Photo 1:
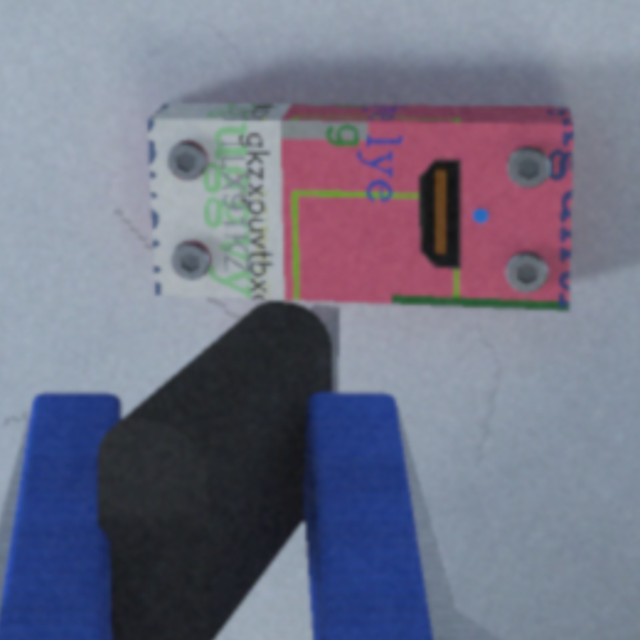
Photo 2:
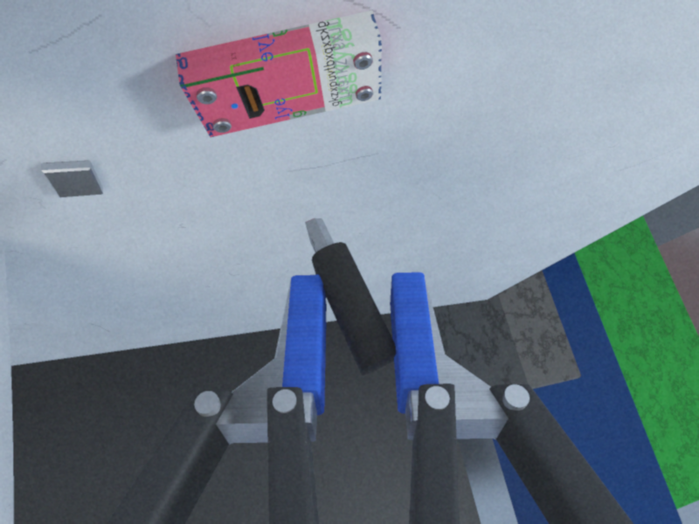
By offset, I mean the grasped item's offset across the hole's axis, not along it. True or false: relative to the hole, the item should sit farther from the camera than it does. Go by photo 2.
True
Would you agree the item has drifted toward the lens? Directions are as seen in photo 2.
Yes
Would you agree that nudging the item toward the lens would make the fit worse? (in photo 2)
Yes
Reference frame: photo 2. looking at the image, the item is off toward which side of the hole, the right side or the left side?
the right side
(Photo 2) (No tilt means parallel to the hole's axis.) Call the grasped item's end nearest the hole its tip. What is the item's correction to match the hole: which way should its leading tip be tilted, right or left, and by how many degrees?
Right, 12 degrees
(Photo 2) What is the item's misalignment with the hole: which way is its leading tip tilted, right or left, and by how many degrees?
Left, 12 degrees
